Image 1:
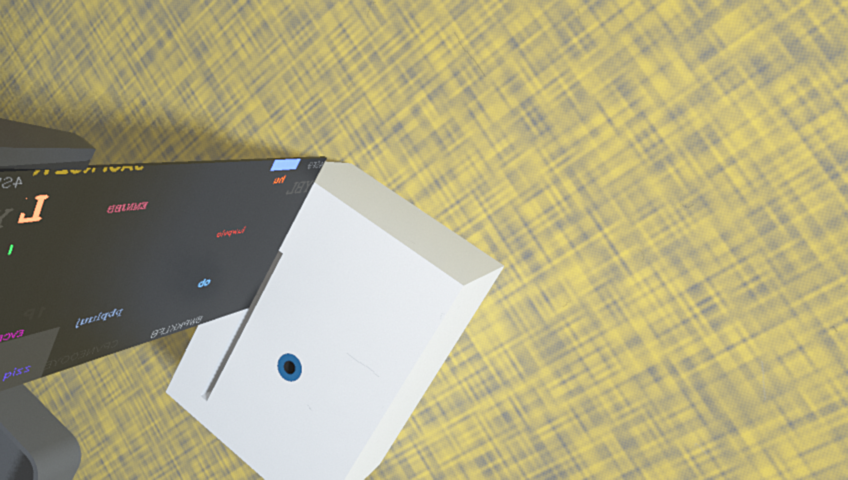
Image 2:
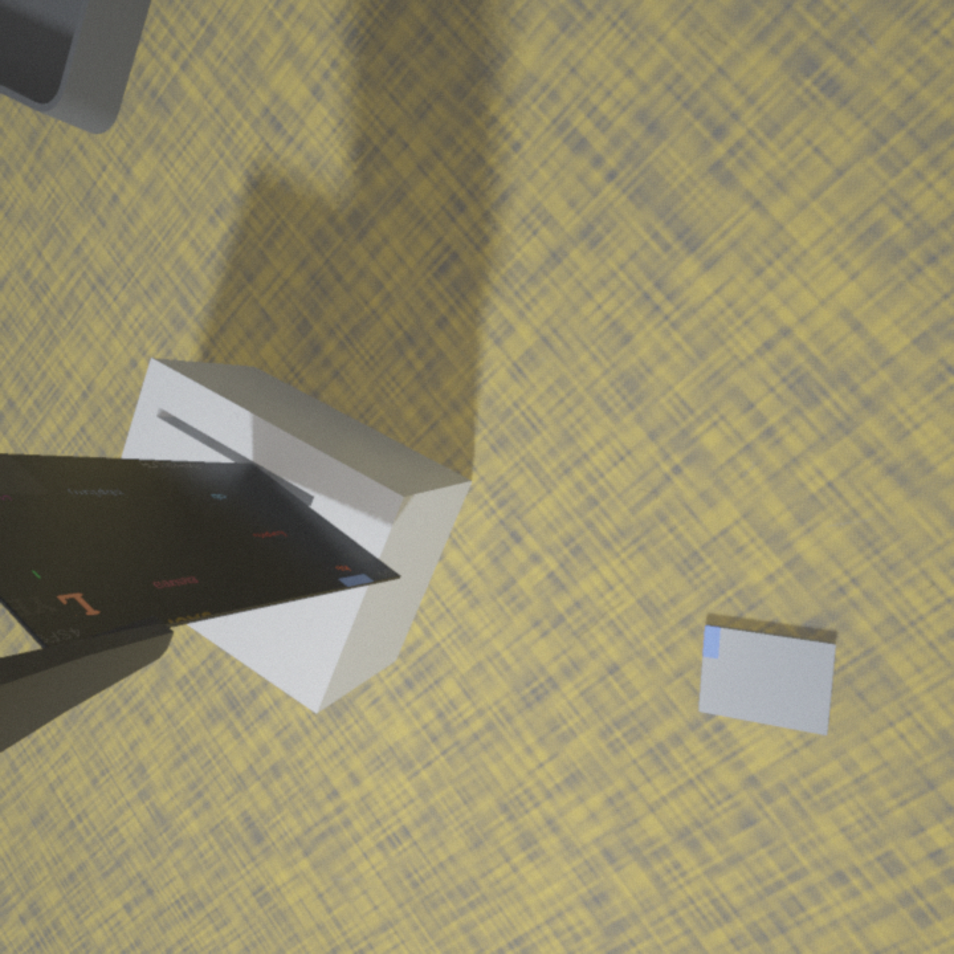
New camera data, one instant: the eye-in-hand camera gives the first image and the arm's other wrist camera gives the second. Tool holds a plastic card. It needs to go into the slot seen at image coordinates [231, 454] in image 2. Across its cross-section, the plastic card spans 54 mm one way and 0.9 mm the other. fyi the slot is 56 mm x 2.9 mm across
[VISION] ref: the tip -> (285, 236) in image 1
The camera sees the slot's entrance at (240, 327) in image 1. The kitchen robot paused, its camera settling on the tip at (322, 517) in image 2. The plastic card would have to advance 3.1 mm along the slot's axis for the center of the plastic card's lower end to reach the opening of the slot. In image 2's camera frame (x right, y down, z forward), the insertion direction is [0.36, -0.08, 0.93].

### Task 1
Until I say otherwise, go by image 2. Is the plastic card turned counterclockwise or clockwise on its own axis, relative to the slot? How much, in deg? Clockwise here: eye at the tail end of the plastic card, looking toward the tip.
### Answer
clockwise, 4°

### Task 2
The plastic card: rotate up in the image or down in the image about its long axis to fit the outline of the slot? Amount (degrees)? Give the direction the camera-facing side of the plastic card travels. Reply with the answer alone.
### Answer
up, 4°

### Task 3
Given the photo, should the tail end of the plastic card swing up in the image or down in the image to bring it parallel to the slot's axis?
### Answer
down

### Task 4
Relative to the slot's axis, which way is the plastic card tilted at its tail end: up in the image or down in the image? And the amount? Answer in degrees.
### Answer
up, 6°

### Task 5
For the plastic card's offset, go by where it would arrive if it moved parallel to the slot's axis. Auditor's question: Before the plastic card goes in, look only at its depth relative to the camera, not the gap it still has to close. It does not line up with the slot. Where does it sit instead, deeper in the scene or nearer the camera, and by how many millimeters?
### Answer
Nearer the camera, 27.7 mm

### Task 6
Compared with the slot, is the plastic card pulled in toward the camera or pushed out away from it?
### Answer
Pulled in

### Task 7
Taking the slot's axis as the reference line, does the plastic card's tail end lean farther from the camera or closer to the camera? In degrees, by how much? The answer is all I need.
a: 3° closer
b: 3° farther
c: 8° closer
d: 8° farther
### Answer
b

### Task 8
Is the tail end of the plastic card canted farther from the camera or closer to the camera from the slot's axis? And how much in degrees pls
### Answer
farther, 3°
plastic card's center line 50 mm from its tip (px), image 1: (134, 267)
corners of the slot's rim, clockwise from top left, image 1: (275, 247), (283, 253), (206, 401), (200, 395)
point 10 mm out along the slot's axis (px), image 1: (218, 334)
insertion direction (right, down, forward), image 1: [0.36, -0.08, 0.93]
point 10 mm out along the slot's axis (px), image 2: (204, 457)
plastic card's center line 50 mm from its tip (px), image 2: (155, 528)
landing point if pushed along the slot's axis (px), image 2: (329, 516)
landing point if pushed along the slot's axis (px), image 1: (291, 235)

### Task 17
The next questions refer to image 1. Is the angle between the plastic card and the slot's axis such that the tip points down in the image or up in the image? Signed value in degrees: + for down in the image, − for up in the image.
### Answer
-2

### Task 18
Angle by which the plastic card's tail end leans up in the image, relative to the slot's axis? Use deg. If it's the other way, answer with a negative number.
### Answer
-2
